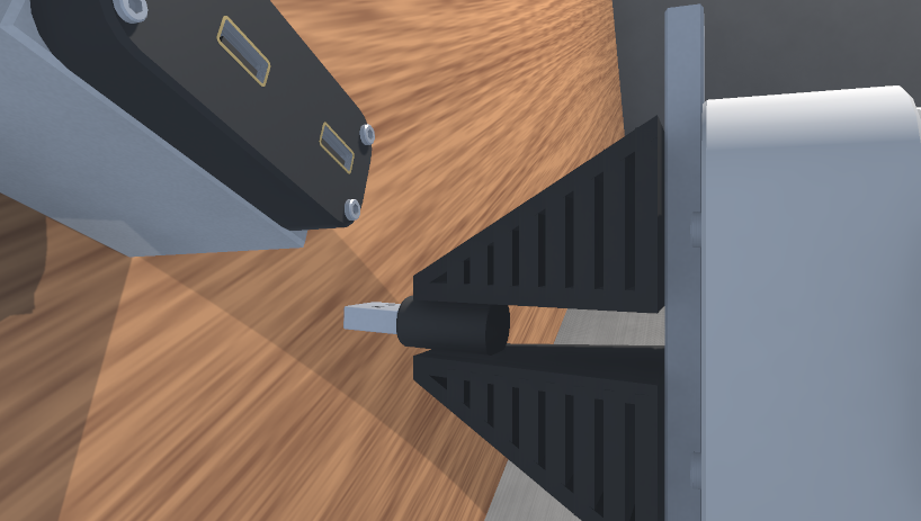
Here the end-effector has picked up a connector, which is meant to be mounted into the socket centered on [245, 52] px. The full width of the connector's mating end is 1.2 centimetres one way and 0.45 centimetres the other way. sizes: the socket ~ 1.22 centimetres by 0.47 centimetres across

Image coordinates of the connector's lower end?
[359, 314]
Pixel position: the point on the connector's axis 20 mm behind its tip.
[449, 323]
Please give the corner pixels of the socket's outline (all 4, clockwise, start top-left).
[225, 18], [268, 64], [262, 84], [218, 39]
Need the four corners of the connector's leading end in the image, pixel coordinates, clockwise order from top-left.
[343, 306], [374, 301], [373, 322], [342, 329]
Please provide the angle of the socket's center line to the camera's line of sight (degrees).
53
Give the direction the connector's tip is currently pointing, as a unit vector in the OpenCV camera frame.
[-0.93, -0.05, 0.35]
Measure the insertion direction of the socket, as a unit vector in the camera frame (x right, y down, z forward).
[-0.94, 0.04, 0.34]
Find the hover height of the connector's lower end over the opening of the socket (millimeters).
9.1
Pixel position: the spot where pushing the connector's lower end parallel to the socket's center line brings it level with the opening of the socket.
[321, 315]
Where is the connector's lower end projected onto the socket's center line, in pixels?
[287, 44]
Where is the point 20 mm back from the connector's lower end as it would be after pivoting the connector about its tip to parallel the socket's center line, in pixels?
[449, 313]
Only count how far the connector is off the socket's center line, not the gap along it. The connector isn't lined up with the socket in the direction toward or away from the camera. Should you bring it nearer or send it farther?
Nearer
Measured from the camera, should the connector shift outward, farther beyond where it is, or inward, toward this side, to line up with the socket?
Inward
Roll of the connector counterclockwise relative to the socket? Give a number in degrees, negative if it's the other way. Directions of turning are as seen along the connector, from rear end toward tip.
24
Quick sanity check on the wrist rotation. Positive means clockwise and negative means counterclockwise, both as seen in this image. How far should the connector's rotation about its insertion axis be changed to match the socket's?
24°
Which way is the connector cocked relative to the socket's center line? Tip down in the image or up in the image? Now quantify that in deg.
5° up
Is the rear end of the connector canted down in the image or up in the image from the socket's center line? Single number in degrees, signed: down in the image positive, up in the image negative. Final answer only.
5
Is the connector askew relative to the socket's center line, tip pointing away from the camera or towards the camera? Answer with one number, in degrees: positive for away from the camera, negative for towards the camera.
1
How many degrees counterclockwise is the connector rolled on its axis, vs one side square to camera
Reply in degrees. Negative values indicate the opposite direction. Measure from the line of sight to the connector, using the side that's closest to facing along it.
8
